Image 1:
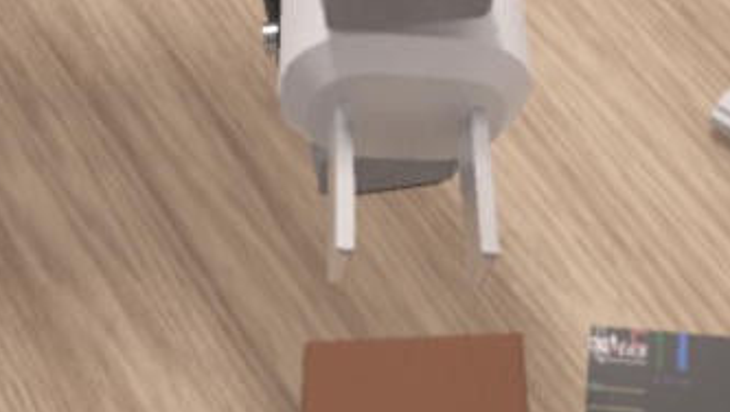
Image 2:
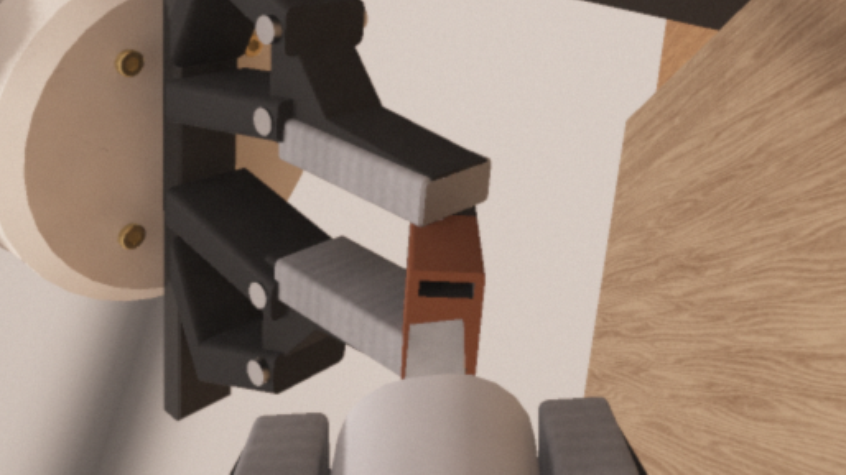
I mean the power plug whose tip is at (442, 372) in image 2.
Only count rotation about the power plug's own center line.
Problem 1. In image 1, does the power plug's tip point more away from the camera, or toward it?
toward
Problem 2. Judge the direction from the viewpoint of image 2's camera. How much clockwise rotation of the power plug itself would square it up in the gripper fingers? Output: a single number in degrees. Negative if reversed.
5.1
